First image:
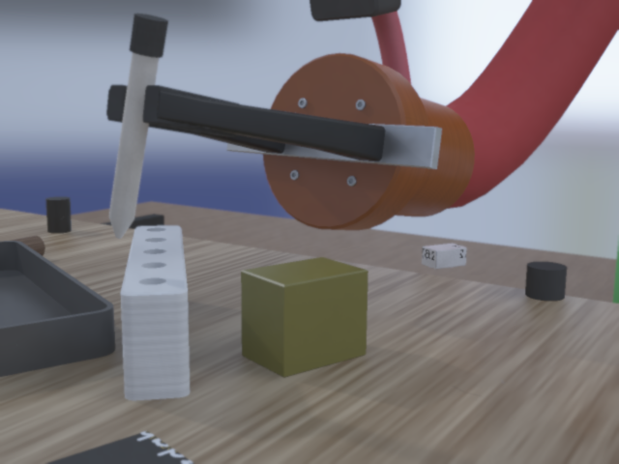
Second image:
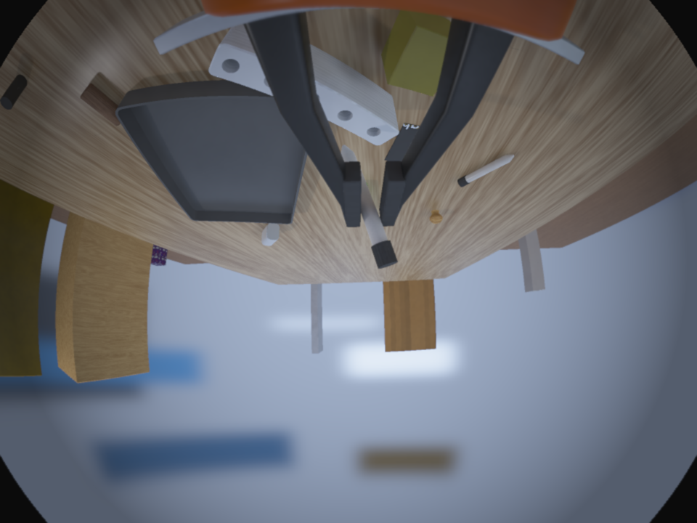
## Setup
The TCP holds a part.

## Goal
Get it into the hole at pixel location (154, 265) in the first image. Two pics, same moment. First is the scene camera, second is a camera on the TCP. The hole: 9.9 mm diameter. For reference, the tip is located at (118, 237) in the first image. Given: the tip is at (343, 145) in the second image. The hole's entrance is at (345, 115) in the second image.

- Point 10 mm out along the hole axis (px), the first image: (153, 240)
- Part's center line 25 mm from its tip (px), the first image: (127, 175)
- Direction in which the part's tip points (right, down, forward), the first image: [-0.22, 0.91, 0.35]
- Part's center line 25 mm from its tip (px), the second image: (355, 176)
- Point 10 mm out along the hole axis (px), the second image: (345, 126)
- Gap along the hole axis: 13.4 mm
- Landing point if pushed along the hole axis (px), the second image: (343, 131)
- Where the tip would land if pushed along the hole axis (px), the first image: (119, 271)
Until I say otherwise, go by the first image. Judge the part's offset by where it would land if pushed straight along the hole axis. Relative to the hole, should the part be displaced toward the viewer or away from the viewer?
Away from the viewer
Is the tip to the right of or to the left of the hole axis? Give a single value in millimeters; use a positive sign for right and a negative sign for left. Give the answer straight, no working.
-13.0
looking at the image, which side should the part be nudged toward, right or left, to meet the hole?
right
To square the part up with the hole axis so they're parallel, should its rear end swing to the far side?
Yes
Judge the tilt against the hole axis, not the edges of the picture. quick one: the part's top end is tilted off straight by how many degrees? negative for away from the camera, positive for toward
+13°
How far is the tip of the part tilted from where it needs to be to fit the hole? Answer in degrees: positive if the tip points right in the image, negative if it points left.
-10°
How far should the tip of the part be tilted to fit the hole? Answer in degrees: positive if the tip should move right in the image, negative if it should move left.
+10°
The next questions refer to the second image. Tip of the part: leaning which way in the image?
Left
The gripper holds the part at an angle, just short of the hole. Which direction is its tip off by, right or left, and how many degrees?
Left, 16 degrees
